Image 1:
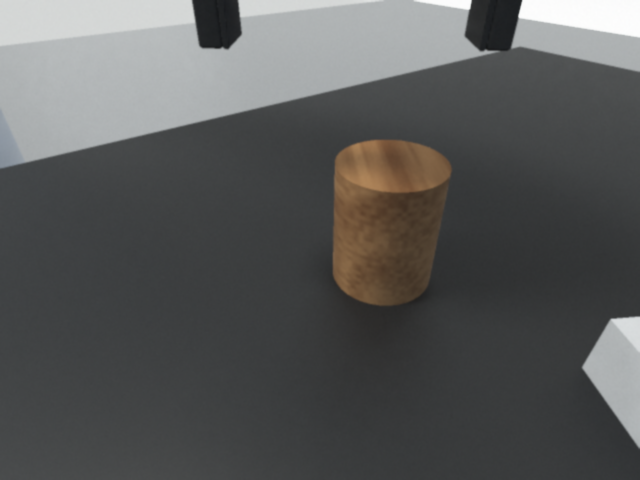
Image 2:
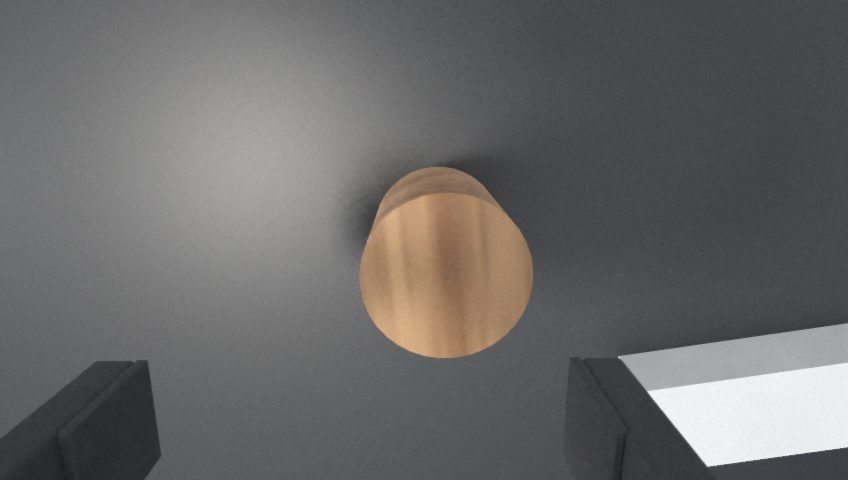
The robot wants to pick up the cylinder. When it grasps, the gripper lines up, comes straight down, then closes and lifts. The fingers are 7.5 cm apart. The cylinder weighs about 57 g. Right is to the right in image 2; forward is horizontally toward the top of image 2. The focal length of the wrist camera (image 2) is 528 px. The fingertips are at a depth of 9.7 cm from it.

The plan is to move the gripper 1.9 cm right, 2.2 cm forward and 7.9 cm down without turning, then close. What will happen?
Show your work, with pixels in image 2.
Open fingertips: (326, 206) and (561, 205)
Their height above the table: 2.5 cm
Way in: clear.
The fingers overlap it by 3.3 cm from their tips.
Width at the pads: 4.4 cm
Once gripped, the pads press on it about 10° from head-on.
Weight: about 57 g
Center of mass: (441, 249), 1.5 cm horizontally from the middle of where it's gripped
The pads can hold that.
Answer: It's held firmly, and lifts cleanly.
